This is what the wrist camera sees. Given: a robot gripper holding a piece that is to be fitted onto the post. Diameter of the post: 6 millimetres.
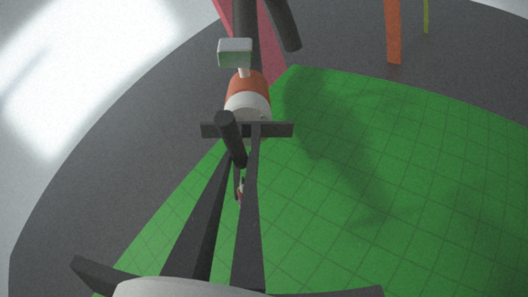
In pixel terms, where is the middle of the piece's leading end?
(241, 162)

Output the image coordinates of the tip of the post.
(242, 177)

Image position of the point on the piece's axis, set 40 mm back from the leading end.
(226, 124)

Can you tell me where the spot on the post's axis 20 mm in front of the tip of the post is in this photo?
(241, 159)

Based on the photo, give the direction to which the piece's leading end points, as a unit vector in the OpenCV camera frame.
[0.10, 0.52, 0.85]

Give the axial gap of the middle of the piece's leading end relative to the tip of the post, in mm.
11 mm

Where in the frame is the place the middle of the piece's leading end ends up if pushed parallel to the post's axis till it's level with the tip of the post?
(242, 172)

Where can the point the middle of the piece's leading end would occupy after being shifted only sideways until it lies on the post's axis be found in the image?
(242, 168)

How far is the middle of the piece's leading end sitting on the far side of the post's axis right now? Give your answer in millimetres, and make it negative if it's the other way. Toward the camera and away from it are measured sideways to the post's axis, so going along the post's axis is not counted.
4

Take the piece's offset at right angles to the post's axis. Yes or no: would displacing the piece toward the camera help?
Yes

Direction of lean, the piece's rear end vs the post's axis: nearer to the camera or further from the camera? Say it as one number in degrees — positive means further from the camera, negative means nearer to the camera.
-7

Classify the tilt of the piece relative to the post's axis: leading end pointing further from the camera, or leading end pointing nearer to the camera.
further

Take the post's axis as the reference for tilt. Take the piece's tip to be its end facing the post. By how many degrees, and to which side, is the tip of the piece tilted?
9° to the right

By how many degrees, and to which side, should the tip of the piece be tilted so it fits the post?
9° to the left

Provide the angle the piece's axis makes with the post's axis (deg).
11°
